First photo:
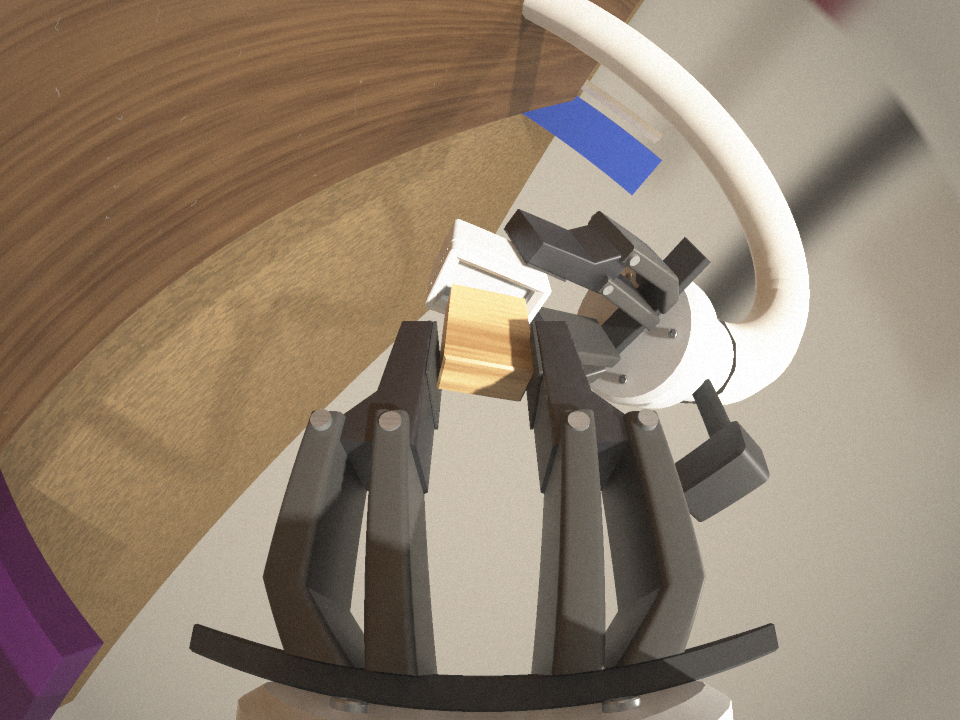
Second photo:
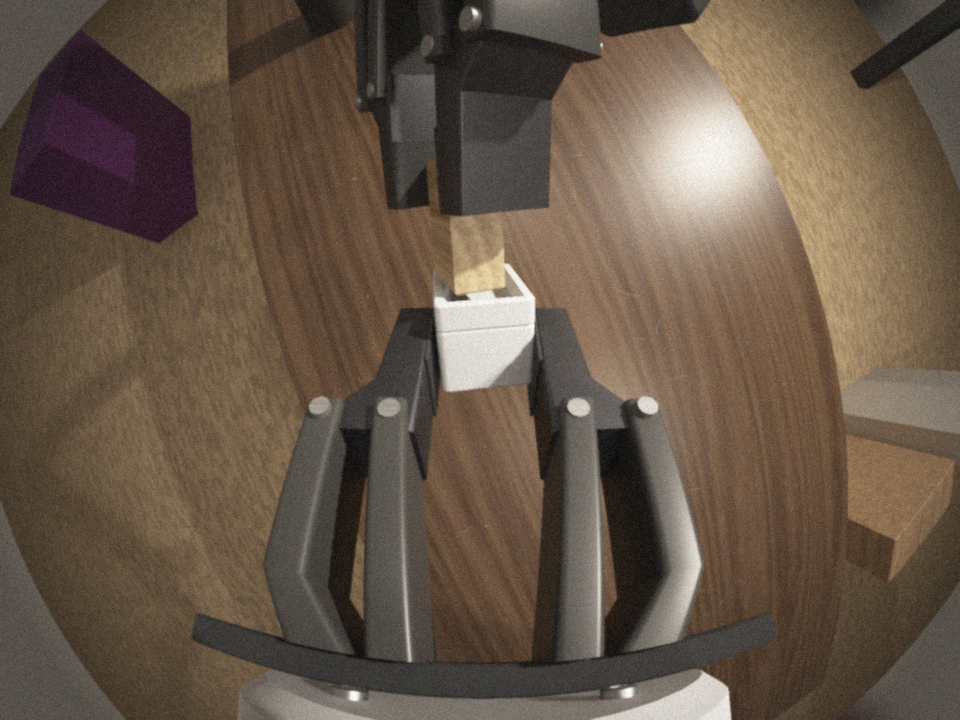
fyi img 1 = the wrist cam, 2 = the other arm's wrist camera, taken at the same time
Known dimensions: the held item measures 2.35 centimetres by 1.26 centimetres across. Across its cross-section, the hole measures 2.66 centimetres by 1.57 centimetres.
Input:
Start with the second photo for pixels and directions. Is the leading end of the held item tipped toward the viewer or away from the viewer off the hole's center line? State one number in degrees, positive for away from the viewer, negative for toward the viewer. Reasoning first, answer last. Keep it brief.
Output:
If it were straight, the held item would be seen about 73° from end-on
It's seen about 74° from end-on
Its tail end leans 74 - 73 = 1° away from the viewer, so its leading end points toward the viewer
Answer: -1
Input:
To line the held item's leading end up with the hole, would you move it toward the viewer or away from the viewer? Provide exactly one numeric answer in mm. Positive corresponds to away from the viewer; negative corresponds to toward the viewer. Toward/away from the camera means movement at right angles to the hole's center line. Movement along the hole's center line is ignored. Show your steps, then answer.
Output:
The second photo: leading end at (467, 280), hole at (477, 281)
The first photo: leading end at (484, 305), hole at (487, 298)
Let g be the gap along the axis, d the offset away from the second photo's camera, and s the offset to the right in the second photo
s ≈ -2.7 mm
In the second photo it looks 0.2 mm out along the axis: 0.96 g + 0.29 d = 0.2
In the first photo it looks -1.2 mm across the axis (right is positive): -0.84 d + 0.54 s = -1.2
Solving: g = 0.3 mm, d = -0.3 mm
Answer: 0.3
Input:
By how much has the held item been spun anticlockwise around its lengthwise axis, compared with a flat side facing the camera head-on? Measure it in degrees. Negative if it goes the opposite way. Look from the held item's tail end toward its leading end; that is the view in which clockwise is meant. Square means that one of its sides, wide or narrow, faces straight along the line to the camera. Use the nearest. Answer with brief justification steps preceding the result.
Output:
Across its leading end, its midline runs from (446, 283) to (486, 278)
Square to the camera, that would run from (446, 282) to (488, 279)
So it's rolled about 15° anticlockwise
Answer: 15
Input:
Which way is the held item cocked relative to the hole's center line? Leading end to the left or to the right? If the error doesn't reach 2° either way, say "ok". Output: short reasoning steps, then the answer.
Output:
Leading end at (467, 280)
10 mm back along its center line: (464, 244)
If it were straight, that would be at (465, 244)
The difference has a component of 0.4 px to the left
At about 3.82 px/mm, that's 0.4 / 3.82 = 0.1 mm
Its tail end leans asin(0.1 / 10) = 1° that way, so its leading end points to the right
Answer: ok
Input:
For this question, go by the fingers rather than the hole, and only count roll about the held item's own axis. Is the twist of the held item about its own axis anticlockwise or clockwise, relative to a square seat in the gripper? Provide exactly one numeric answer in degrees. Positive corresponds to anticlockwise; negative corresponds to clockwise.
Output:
-14
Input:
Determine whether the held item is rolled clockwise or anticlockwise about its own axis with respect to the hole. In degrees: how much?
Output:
Anticlockwise, 12°
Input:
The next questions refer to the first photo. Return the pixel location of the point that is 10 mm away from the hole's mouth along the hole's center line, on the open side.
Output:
(488, 317)
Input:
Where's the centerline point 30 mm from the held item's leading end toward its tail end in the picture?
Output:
(484, 373)
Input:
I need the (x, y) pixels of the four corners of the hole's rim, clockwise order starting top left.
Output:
(459, 263), (536, 295), (512, 329), (439, 302)
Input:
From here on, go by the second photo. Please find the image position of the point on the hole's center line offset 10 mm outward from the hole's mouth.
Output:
(475, 245)
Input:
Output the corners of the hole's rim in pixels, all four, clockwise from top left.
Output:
(446, 270), (497, 267), (515, 294), (450, 299)
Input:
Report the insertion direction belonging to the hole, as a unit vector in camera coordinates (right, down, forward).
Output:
[0.04, 0.88, 0.47]
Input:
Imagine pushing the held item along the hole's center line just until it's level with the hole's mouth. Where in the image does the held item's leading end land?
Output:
(467, 282)
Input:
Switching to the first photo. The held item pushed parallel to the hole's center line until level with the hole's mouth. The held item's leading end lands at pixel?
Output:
(484, 305)
